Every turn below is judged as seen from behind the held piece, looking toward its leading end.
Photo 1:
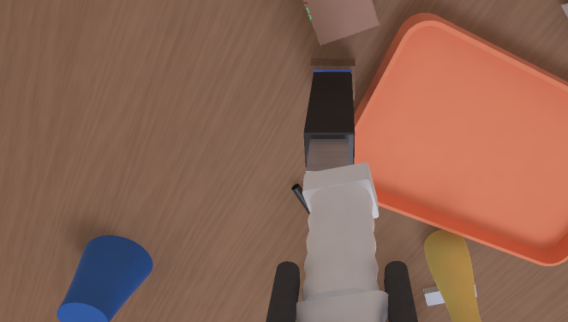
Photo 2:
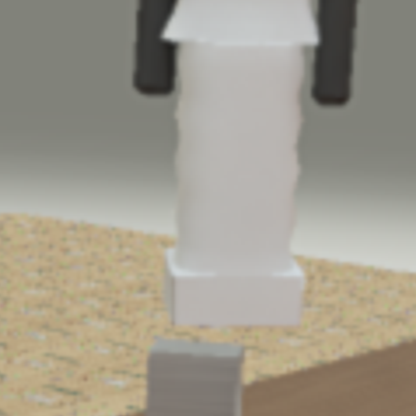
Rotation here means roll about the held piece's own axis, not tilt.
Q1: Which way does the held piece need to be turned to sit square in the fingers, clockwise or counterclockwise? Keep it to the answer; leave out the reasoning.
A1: Clockwise
